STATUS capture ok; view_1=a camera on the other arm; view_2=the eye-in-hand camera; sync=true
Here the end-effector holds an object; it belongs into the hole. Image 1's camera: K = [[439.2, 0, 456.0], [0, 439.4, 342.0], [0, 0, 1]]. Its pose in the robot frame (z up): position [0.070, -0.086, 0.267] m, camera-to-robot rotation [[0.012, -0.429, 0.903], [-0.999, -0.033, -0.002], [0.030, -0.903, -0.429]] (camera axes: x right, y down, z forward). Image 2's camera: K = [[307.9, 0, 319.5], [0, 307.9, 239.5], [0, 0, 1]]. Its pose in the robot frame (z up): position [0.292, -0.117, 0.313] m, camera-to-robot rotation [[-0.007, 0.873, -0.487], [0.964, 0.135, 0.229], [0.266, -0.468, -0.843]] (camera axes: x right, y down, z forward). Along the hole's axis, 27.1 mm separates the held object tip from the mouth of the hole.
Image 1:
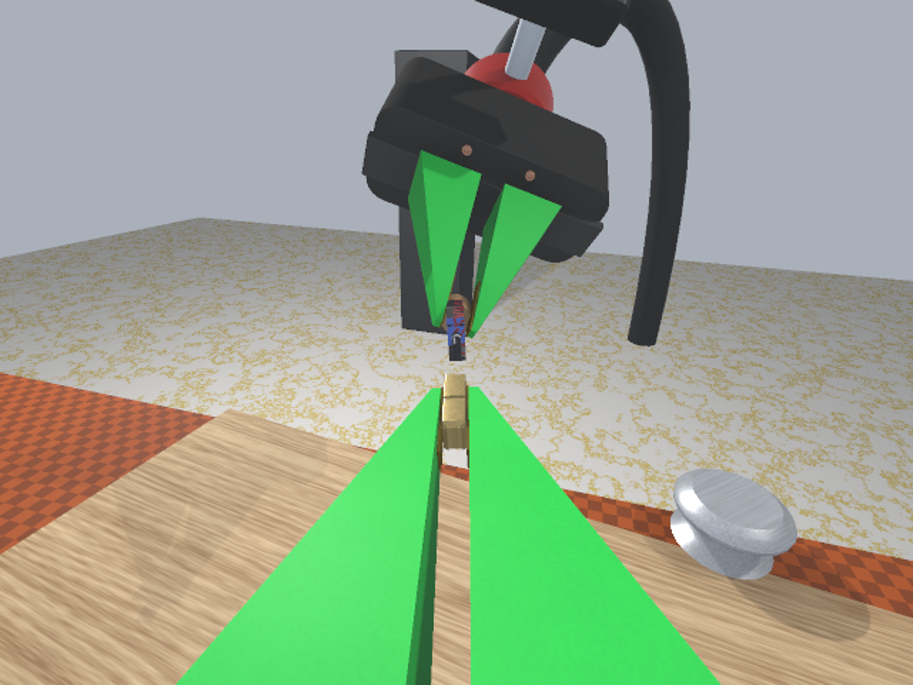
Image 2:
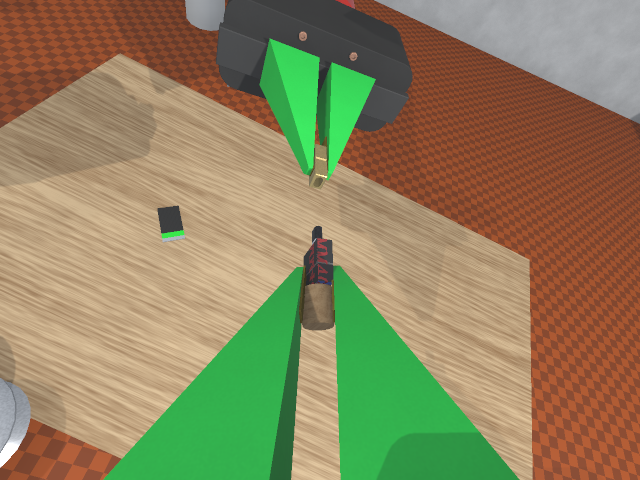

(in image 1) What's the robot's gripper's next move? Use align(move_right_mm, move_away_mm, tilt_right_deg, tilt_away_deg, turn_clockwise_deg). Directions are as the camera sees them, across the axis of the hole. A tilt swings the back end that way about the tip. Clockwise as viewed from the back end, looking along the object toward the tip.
align(0.1, -3.2, 1, -3, 0)
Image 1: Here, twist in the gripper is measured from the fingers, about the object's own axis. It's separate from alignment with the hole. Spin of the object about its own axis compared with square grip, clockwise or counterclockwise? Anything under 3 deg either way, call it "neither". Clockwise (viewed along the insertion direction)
clockwise
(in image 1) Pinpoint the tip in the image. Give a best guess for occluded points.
(456, 351)
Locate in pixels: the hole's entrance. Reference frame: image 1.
(456, 386)
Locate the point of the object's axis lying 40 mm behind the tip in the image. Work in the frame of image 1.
(456, 311)
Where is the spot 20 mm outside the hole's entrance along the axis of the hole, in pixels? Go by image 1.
(456, 354)
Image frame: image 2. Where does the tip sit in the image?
(317, 229)
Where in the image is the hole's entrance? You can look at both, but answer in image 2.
(318, 182)
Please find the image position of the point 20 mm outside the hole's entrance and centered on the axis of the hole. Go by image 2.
(318, 213)
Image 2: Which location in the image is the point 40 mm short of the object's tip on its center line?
(318, 313)
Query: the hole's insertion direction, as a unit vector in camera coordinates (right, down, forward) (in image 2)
[-0.01, -0.84, 0.55]
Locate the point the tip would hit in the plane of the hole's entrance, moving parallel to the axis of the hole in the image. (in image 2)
(316, 186)
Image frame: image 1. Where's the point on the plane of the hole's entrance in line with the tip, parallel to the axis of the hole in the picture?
(455, 395)
